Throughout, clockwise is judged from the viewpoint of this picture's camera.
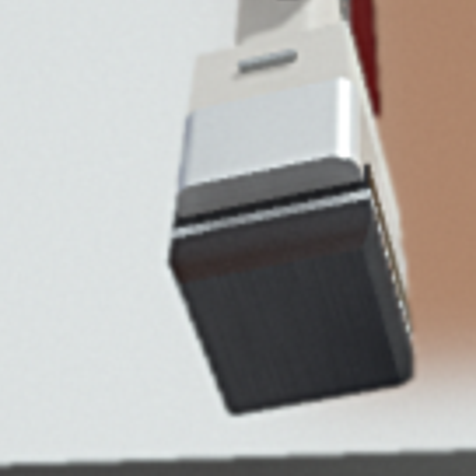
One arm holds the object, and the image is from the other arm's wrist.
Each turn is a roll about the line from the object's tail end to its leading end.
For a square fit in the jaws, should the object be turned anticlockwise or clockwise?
Clockwise

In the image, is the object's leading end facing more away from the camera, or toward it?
Toward

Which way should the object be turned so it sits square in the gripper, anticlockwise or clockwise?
Clockwise
